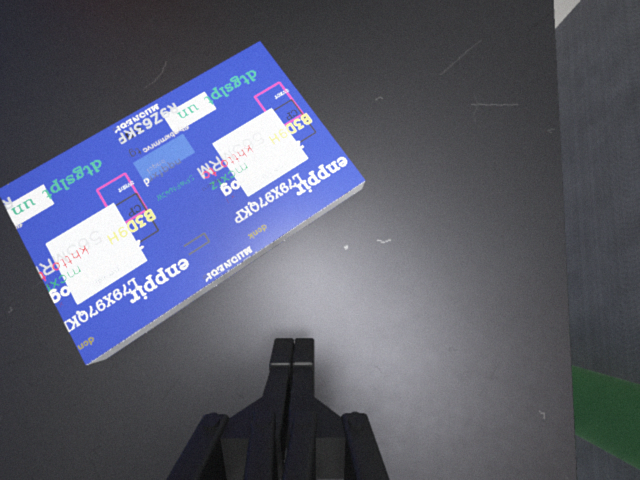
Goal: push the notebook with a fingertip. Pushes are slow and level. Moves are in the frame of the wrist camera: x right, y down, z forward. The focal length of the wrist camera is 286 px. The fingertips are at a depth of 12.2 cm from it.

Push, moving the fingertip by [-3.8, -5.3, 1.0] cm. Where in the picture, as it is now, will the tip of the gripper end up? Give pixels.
[215, 233]

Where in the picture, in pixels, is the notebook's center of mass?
[188, 189]

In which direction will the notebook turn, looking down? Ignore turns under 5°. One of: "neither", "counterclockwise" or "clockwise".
neither
